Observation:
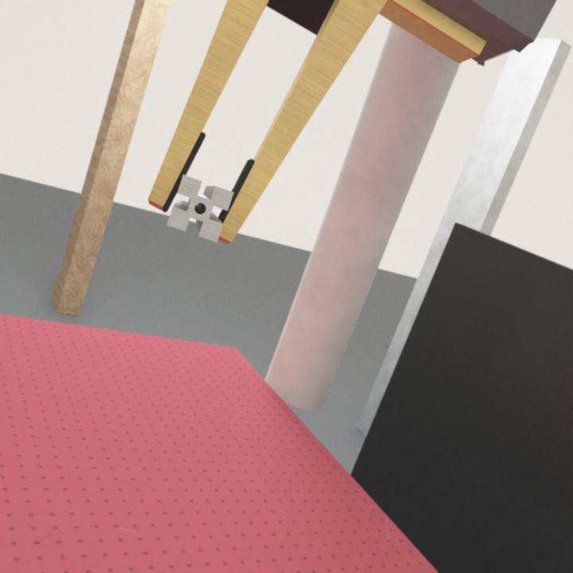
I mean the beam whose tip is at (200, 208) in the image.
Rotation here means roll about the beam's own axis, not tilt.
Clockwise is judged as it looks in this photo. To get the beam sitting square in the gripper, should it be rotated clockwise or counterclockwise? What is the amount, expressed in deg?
9° clockwise
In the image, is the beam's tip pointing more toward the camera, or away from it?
Toward
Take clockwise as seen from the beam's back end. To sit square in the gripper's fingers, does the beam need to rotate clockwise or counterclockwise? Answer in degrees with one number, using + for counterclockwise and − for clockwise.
9
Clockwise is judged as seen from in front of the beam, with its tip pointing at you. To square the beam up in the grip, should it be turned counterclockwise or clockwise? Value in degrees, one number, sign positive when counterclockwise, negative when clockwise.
-9
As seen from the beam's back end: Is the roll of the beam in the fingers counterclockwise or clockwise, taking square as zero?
Clockwise
